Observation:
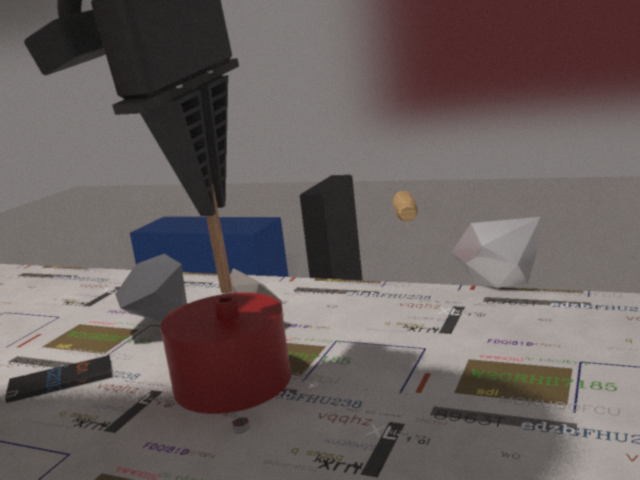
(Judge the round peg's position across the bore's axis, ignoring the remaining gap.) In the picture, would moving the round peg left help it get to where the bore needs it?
Yes
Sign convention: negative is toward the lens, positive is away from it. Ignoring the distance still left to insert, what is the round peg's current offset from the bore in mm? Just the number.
2.9
